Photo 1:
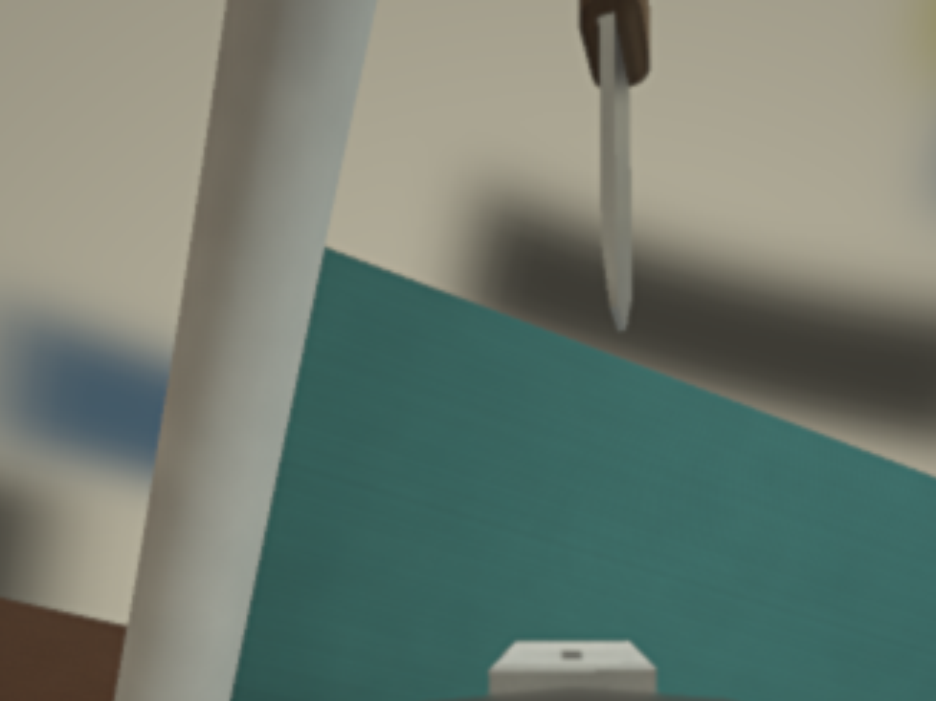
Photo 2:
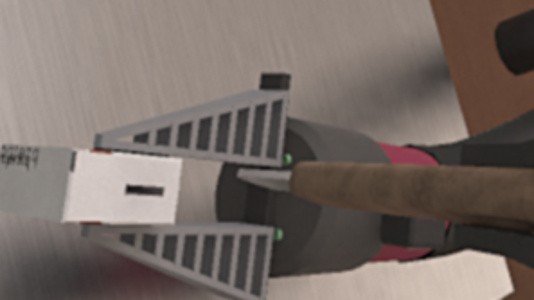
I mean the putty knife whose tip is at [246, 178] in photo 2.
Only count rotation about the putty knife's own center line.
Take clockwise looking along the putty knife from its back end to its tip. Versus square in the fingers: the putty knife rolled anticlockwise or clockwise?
clockwise
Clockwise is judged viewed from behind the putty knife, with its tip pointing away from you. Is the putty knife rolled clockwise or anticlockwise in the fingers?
clockwise
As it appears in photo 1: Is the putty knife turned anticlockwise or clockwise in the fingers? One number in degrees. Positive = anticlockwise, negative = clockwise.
15
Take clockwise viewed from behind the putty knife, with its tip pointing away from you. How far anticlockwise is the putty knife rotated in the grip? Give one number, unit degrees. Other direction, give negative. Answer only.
-15
